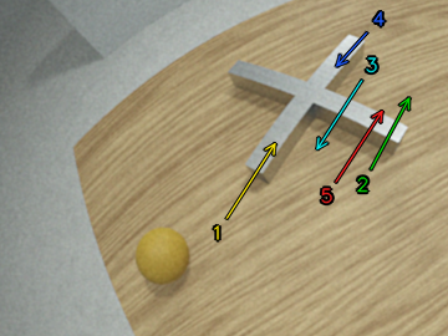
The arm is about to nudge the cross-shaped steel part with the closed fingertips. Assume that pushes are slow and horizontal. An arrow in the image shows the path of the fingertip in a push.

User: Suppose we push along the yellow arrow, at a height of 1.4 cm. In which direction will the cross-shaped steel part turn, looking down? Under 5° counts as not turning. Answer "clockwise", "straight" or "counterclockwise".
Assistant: straight
